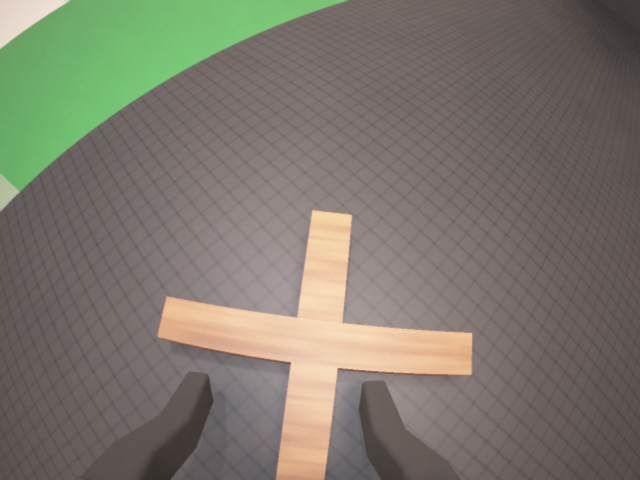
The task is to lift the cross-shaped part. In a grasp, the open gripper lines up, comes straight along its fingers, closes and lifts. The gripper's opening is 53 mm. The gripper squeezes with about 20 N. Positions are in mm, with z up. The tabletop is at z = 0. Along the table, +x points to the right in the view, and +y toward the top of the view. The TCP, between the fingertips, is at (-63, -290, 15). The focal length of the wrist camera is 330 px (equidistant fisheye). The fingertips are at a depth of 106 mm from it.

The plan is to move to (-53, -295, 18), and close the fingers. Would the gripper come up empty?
Yes
